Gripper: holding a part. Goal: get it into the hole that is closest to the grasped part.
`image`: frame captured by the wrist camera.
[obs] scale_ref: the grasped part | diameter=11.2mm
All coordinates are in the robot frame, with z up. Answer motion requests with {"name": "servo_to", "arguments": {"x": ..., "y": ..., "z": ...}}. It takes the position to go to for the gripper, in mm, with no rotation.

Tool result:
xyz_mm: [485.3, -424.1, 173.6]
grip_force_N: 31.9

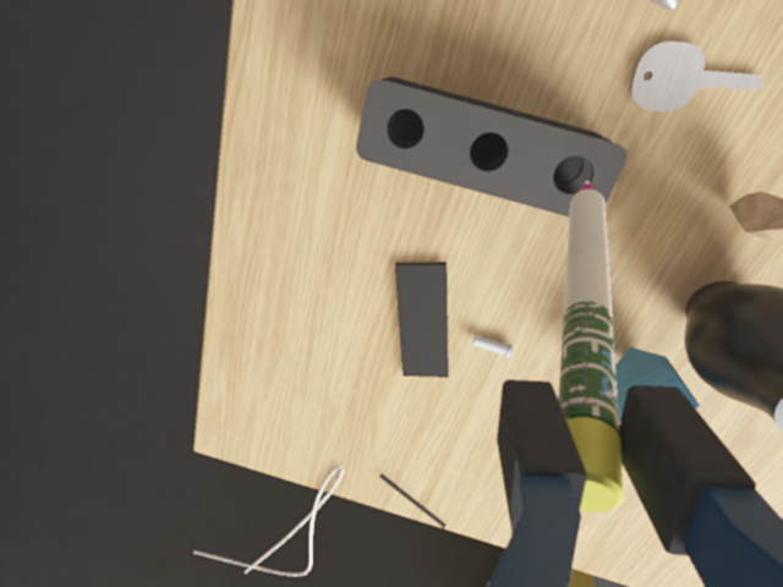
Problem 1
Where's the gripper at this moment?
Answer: [485.3, -424.1, 173.6]
